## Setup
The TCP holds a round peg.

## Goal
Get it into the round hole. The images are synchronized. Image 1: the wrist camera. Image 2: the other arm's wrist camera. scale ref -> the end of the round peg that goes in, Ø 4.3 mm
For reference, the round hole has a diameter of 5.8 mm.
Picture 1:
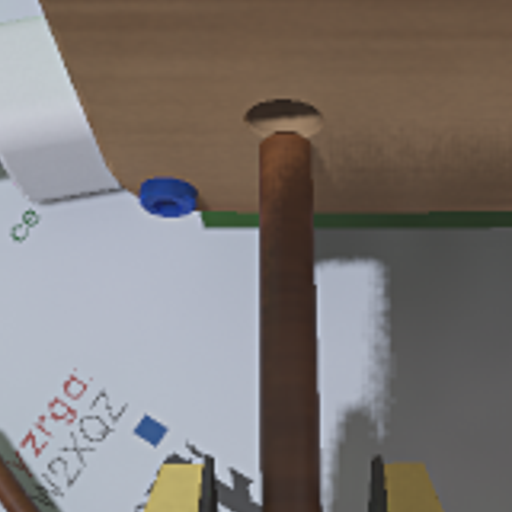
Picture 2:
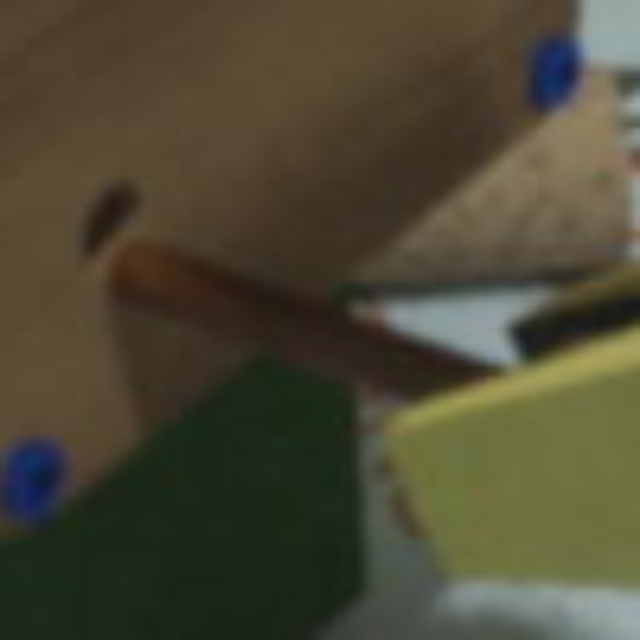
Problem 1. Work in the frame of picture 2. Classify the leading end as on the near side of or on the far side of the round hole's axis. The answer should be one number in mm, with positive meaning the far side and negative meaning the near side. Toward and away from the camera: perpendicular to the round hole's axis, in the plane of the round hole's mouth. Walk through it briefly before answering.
Picture 2: leading end at (119, 266), round hole at (113, 230)
Picture 1: leading end at (285, 139), round hole at (284, 120)
Let g be the gap along the axis, d the offset away from picture 2's camera, and s the offset downward in picture 2
s ≈ 1.9 mm
In picture 2 it looks 1.1 mm out along the axis: 0.82 g + 0.57 d = 1.1
In picture 1 it looks 0.2 mm across the axis (right is positive): 0.79 d - 0.61 s = 0.2
Solving: g = 0.1 mm, d = 1.7 mm
=> 1.7
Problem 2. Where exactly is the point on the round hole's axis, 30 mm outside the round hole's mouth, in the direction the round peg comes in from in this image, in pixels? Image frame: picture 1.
(273, 508)
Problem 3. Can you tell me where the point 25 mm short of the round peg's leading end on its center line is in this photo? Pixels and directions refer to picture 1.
(290, 445)
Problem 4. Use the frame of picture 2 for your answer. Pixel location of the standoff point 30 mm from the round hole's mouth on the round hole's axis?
(492, 379)
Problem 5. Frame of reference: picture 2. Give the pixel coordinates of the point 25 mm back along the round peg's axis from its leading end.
(439, 379)
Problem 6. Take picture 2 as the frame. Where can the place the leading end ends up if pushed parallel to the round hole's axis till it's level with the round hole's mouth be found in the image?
(117, 265)
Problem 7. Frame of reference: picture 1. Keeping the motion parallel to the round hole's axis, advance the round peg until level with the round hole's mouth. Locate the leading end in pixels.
(285, 137)
